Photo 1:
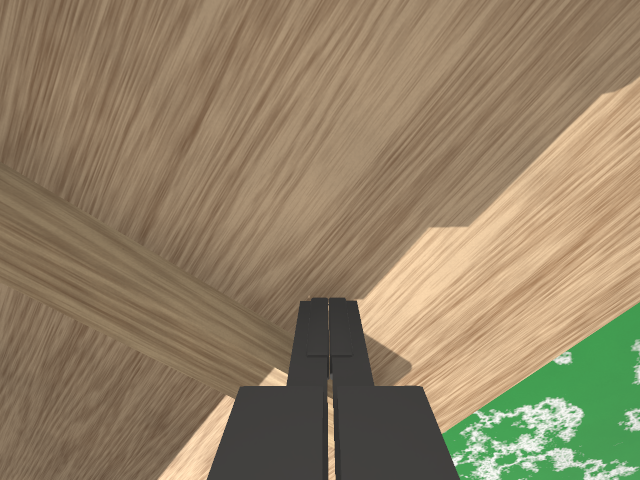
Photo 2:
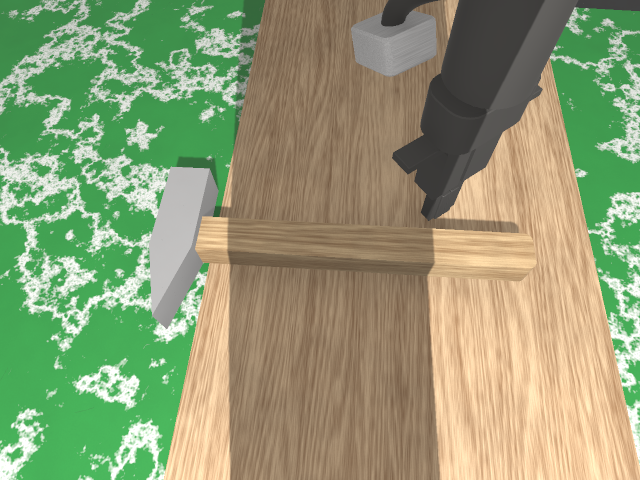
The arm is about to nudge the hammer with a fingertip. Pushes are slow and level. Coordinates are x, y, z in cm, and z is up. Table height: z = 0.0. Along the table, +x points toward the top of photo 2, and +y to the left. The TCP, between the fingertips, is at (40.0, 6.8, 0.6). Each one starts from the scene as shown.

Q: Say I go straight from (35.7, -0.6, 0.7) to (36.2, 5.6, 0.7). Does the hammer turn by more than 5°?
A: No

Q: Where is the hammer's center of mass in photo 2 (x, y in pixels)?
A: (203, 233)

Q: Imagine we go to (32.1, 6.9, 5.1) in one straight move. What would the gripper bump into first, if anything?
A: The hammer

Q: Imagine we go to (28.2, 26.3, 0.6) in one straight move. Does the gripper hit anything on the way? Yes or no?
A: Yes
